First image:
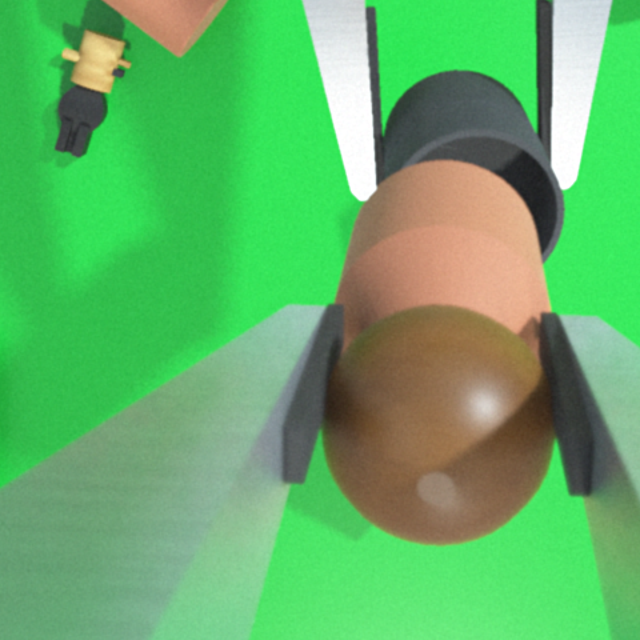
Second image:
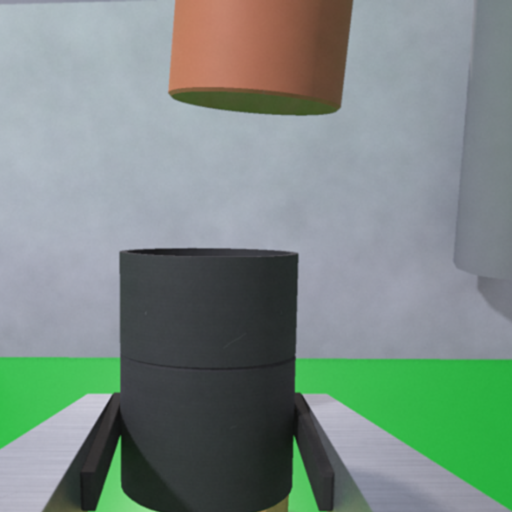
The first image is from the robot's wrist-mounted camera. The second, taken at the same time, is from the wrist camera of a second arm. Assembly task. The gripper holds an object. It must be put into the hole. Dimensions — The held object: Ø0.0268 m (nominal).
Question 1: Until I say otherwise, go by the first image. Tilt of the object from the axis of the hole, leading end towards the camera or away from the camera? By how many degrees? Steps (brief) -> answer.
If it were straight, the object would be seen about 23° from end-on
It's seen about 21° from end-on
Its back end leans 23 - 21 = 2° towards the camera, so its leading end points away from the camera
Answer: 2 degrees away

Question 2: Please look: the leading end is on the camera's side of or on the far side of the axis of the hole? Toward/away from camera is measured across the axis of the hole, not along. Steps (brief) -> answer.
The first image: leading end at (443, 248), hole at (475, 214)
The second image: leading end at (253, 104), hole at (208, 251)
Let g be the gap along the axis, d the offset away from the first image's camera, and s the offset to the right in the first image
s ≈ -5.9 mm
In the first image it looks 3.6 mm out along the axis: 0.38 g + 0.93 d + 0.04 s = 3.6
In the second image it looks 22.9 mm out along the axis: 1.0 g + 0.05 d - 0.01 s = 22.9
Solving: g = 23.1 mm, d = -5.3 mm
Answer: camera's side

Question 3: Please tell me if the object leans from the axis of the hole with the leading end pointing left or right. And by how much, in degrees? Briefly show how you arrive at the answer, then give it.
Leading end at (443, 248)
50 mm back along its center line: (437, 427)
If it were straight, that would be at (476, 441)
The difference has a component of 34.7 px left
At about 9.84 px/mm, that's 34.7 / 9.84 = 3.5 mm
Its back end leans asin(3.5 / 50) = 4° that way, so its leading end points right
Answer: 4 degrees right

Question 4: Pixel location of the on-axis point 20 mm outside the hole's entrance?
(488, 264)

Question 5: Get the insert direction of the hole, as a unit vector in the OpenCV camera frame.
[-0.03, -0.34, 0.94]

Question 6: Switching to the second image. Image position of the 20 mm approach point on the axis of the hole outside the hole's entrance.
(210, 128)

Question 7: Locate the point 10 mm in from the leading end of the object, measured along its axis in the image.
(260, 37)

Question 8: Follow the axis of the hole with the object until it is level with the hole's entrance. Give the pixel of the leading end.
(251, 253)

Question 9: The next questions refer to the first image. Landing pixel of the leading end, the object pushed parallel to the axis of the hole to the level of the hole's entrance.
(434, 192)
